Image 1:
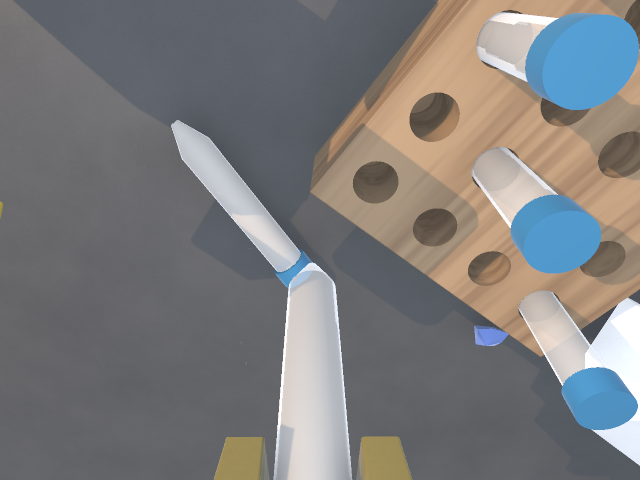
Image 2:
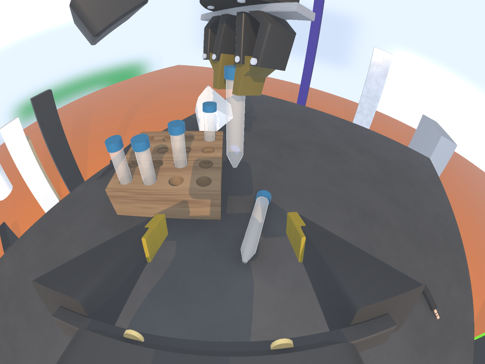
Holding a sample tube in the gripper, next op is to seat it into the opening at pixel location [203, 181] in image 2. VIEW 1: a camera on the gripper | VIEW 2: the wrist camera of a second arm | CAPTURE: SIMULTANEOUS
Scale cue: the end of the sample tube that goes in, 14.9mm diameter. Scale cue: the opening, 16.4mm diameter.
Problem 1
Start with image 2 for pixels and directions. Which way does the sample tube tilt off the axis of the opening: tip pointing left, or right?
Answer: right

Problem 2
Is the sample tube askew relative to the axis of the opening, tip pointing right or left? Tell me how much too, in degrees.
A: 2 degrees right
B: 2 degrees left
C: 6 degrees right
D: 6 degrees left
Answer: A

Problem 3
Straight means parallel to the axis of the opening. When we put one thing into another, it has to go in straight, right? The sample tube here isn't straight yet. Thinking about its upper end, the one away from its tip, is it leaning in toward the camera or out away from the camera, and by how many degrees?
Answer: Out away from the camera, 2 degrees.

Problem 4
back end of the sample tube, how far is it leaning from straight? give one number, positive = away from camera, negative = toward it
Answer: +2°

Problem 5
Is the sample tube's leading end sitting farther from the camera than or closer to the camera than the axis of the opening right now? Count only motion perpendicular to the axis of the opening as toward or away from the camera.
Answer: closer

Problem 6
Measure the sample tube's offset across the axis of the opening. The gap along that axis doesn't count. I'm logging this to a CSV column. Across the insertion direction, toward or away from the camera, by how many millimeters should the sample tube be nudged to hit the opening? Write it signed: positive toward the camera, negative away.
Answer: -5.1
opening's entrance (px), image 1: [375, 182]
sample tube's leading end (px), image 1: [312, 267]
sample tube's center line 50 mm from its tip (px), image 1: [312, 379]
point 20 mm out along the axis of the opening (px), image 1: [380, 206]
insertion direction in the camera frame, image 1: [0.06, -0.49, 0.87]
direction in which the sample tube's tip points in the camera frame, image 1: [0.00, -0.47, 0.88]
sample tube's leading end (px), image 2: [234, 166]
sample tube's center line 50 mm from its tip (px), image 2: [235, 117]
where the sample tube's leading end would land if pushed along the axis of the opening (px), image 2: [233, 184]
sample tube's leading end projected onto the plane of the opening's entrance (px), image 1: [315, 235]

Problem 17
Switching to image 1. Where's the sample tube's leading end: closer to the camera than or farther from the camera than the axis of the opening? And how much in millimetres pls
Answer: farther, 20.8 mm

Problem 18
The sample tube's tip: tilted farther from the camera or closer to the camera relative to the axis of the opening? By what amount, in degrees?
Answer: farther, 1 degree
